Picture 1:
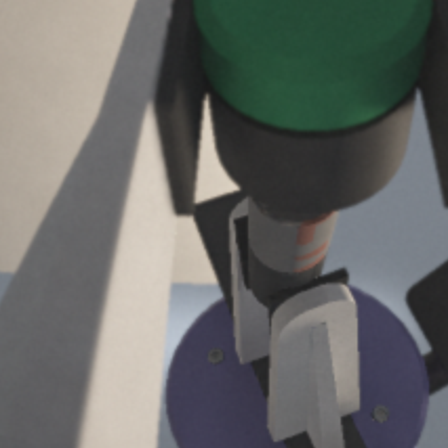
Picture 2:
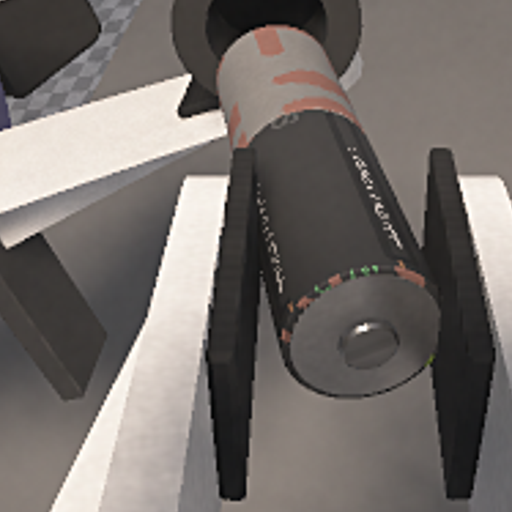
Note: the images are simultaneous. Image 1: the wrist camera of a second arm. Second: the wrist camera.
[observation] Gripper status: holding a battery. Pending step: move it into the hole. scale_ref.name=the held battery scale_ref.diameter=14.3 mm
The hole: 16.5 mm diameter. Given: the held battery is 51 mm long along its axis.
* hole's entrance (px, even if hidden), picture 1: (310, 132)
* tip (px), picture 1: (296, 180)
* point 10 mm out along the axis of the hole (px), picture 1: (310, 173)
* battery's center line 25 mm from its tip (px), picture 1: (289, 238)
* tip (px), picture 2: (273, 77)
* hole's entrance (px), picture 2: (266, 26)
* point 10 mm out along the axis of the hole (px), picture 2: (265, 57)
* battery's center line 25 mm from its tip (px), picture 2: (311, 181)
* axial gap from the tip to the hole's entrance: 12.3 mm
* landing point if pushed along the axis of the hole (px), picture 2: (273, 38)
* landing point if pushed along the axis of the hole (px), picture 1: (296, 130)
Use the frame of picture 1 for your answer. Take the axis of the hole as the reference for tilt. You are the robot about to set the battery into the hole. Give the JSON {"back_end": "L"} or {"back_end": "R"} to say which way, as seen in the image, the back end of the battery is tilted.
{"back_end": "L"}
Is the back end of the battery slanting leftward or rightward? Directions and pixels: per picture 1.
It slants leftward.
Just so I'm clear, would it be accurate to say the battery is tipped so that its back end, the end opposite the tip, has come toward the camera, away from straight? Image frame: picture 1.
No
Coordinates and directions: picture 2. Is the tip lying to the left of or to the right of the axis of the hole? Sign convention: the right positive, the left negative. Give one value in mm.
1.0
